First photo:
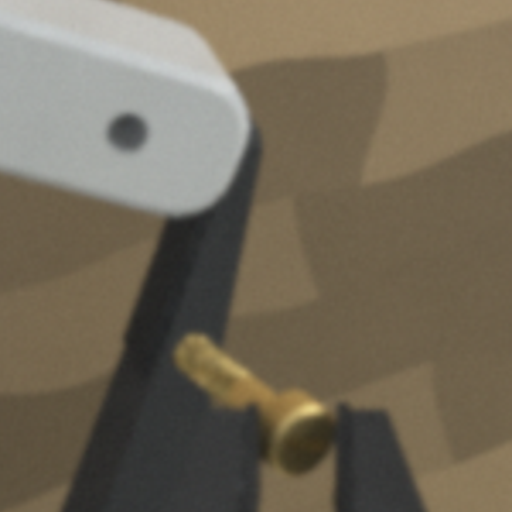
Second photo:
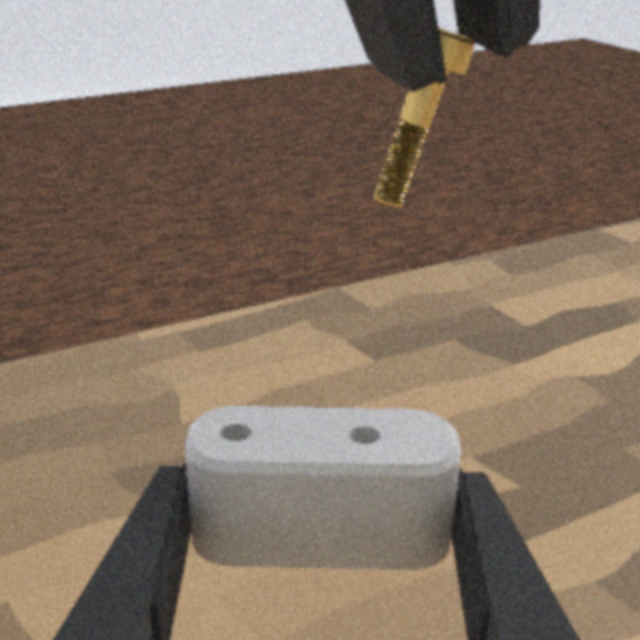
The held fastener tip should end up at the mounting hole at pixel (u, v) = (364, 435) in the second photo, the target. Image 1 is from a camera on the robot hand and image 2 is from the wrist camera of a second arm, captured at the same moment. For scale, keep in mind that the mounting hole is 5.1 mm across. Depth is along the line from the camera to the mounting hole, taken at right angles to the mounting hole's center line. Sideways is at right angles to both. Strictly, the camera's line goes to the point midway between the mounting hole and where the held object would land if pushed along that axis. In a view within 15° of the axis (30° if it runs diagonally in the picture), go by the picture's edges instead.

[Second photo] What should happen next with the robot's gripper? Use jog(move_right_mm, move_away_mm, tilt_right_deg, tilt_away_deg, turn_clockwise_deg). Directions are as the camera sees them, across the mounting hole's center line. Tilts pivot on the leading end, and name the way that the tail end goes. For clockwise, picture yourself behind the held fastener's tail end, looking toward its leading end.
jog(-1.5, 7.1, -16, -9, 0)
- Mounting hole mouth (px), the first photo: [127, 133]
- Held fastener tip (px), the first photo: [190, 352]
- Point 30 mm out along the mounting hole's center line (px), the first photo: [183, 244]
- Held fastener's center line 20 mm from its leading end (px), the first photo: [299, 439]
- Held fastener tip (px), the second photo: [387, 201]
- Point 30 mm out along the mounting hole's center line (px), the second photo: [373, 253]
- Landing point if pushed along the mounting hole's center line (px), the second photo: [373, 461]
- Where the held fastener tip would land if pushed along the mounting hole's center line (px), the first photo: [116, 190]

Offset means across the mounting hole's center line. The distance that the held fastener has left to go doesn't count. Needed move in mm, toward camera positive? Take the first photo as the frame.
6.0 mm

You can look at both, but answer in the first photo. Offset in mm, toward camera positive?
-6.0 mm
